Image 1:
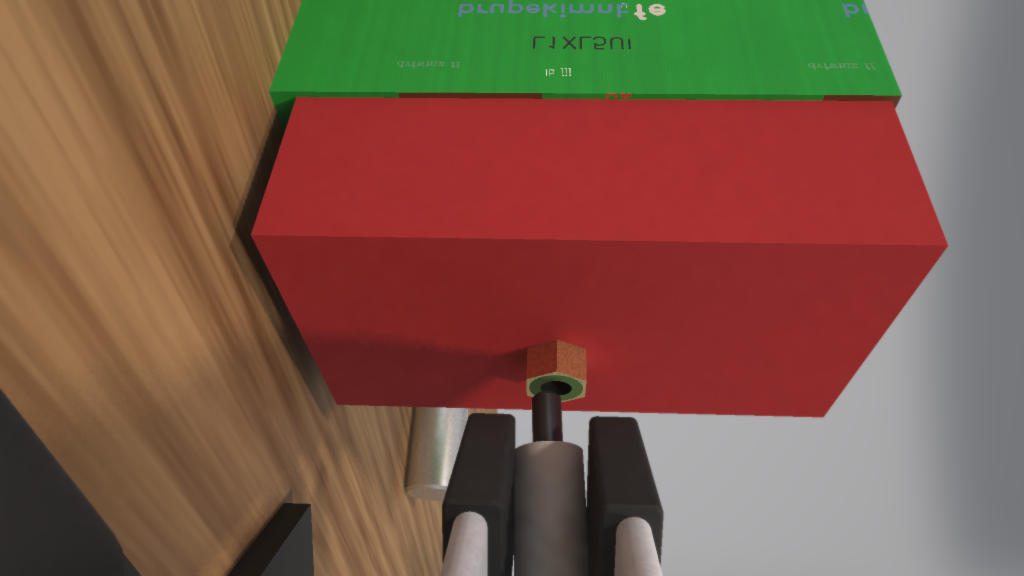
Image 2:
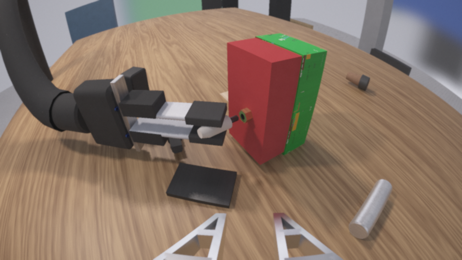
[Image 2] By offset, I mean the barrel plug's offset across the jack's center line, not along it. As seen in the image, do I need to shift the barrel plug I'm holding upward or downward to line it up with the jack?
downward

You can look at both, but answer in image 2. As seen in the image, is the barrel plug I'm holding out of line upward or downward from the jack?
upward

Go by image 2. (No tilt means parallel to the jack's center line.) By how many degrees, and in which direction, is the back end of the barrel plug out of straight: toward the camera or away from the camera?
6°, toward the camera

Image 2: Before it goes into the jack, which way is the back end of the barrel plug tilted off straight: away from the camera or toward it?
The back end is tilted 6° toward the camera.

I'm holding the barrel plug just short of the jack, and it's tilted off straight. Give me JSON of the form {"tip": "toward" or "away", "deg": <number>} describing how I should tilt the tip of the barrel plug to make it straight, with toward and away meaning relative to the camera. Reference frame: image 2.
{"tip": "toward", "deg": 6}

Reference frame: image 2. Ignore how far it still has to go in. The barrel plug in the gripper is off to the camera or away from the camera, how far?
Away from the camera, 3.9 mm.
